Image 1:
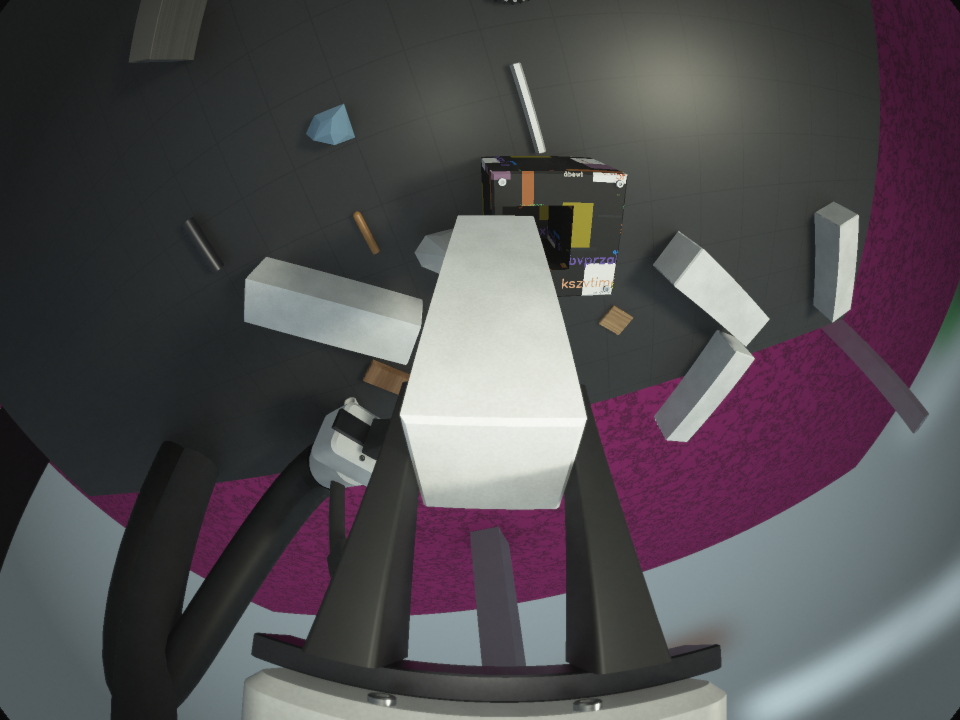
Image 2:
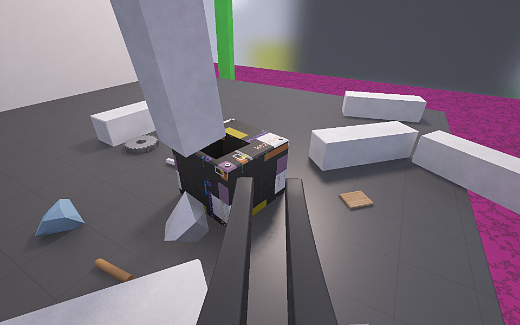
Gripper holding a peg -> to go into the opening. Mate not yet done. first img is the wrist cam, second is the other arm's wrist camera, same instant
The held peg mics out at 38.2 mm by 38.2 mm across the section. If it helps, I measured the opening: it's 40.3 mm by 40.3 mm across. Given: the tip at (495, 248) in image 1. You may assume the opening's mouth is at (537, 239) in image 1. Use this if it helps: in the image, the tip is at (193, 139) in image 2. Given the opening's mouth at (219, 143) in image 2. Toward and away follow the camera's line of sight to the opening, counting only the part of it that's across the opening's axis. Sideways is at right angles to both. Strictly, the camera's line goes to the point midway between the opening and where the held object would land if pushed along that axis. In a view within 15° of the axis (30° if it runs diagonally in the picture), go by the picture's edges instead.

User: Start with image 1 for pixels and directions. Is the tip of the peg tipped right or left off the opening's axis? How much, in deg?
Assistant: Right, 7 degrees
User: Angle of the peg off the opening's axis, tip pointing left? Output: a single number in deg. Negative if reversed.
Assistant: -7
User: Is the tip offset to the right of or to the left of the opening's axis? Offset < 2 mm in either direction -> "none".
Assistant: Left
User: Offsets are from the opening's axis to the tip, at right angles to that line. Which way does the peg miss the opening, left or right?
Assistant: left
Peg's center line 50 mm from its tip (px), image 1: (495, 294)
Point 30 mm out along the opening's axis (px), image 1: (551, 260)
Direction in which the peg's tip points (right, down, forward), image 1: [0.04, -0.63, 0.77]
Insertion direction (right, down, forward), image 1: [-0.09, -0.63, 0.77]
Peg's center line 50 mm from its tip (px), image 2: (176, 77)
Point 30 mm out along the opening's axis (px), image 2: (216, 111)
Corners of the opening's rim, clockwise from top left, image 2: (187, 143), (221, 131), (250, 143), (216, 159)
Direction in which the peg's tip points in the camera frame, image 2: [0.07, 0.81, 0.59]
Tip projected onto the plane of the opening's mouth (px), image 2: (194, 153)
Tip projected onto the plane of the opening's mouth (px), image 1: (492, 240)
